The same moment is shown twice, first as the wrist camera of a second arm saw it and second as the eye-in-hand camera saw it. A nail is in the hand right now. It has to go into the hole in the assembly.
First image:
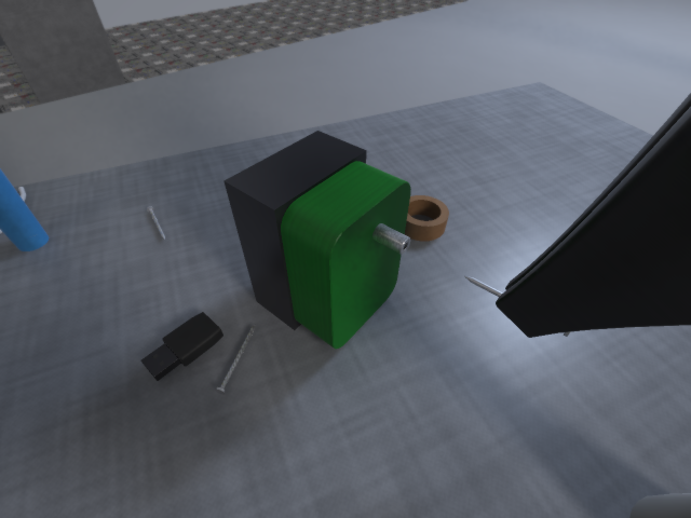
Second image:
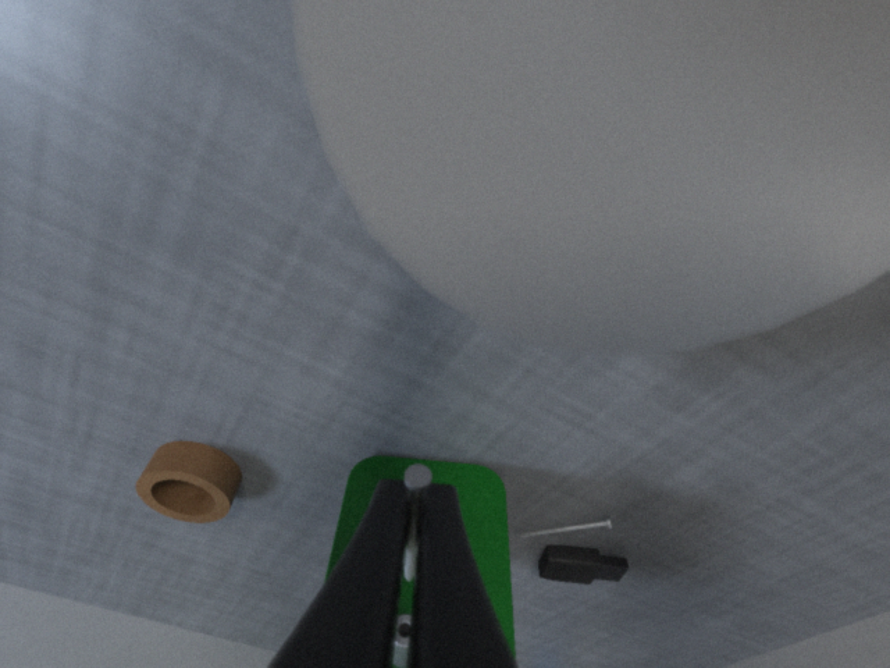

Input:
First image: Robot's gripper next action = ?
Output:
It's lined up and straight, so guide it straight in.
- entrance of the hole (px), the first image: (405, 246)
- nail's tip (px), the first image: (464, 276)
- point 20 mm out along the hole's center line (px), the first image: (453, 270)
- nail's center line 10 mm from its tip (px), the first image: (491, 290)
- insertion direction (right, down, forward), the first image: [-0.77, -0.46, 0.44]
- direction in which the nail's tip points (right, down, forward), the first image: [-0.77, -0.46, 0.44]
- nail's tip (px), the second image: (408, 581)
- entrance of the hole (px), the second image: (405, 629)
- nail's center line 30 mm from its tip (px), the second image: (416, 496)
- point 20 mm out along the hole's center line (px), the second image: (409, 590)
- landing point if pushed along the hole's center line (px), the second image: (403, 629)
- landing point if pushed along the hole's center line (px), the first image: (406, 245)
